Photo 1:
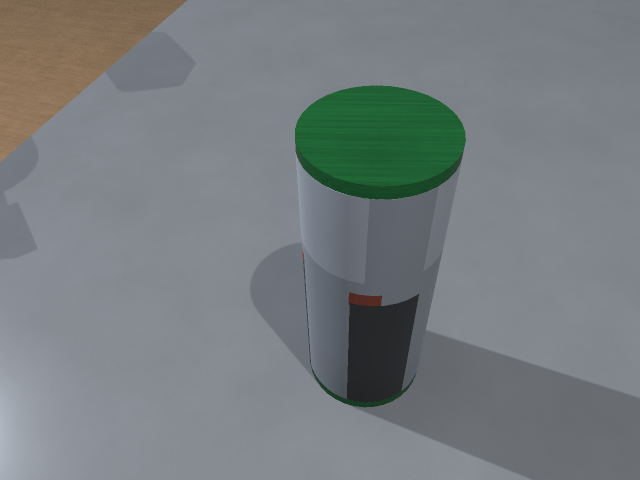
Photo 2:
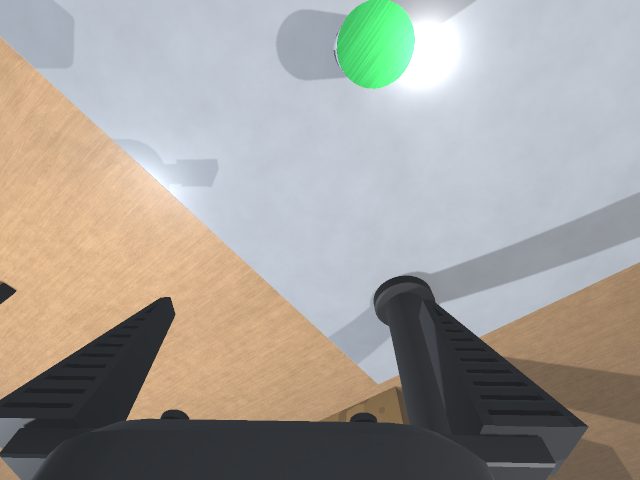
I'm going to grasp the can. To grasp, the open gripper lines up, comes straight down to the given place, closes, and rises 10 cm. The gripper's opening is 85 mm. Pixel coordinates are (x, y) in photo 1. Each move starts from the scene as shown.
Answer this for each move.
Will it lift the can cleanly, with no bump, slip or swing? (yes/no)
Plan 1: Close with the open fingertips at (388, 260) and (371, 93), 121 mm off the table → yes
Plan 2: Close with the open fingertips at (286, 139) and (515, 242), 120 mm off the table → yes
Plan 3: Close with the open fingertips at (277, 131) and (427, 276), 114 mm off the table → yes
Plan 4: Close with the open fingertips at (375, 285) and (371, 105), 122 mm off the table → yes
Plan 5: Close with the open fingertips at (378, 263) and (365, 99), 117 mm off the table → yes
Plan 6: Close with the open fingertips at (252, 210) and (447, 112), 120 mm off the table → yes
